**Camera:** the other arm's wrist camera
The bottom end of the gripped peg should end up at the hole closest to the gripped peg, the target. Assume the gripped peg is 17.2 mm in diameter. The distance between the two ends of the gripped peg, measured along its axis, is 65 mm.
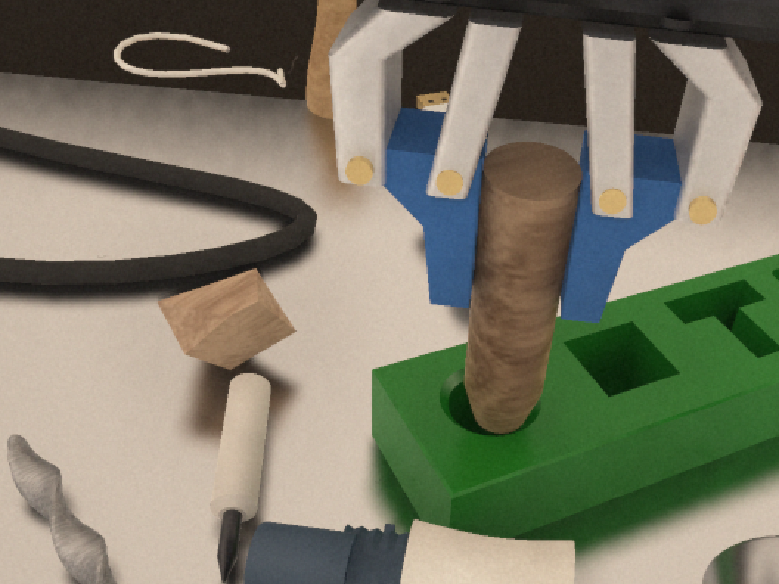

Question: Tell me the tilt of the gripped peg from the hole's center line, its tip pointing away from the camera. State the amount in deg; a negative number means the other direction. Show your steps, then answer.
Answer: If it were straight, the gripped peg would be seen about 45° from end-on
It's seen about 40° from end-on
Its top leans 45 - 40 = 5° nearer to the camera, so its tip points further from the camera
Answer: 5

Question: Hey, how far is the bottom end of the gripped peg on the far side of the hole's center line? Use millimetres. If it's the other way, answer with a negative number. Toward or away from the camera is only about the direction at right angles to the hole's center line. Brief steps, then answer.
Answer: Tip at (499, 412), hole at (490, 398)
Gap along the axis ≈ 0.6 mm
Pushed straight in, it lands at (499, 414)
Its miss has a component of 14.6 px nearer to the camera
Scale that way ≈ 3.14 px/mm
Offset = 14.6 / 3.14 = 4.6 mm
Answer: -4.6

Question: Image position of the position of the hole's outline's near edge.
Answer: (486, 428)

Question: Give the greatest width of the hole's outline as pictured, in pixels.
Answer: 84 px

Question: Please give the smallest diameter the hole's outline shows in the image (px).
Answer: 59 px

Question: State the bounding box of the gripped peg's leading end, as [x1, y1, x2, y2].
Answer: [473, 392, 525, 433]

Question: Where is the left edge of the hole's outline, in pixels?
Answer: (448, 393)

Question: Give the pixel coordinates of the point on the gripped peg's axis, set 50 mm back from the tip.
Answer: (523, 237)

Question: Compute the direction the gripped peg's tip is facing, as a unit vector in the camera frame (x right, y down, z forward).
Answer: [-0.08, 0.67, 0.74]

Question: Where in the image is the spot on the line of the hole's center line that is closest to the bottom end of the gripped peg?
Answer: (490, 396)

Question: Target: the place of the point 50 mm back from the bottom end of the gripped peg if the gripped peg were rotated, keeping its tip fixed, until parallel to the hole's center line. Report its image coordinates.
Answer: (524, 225)
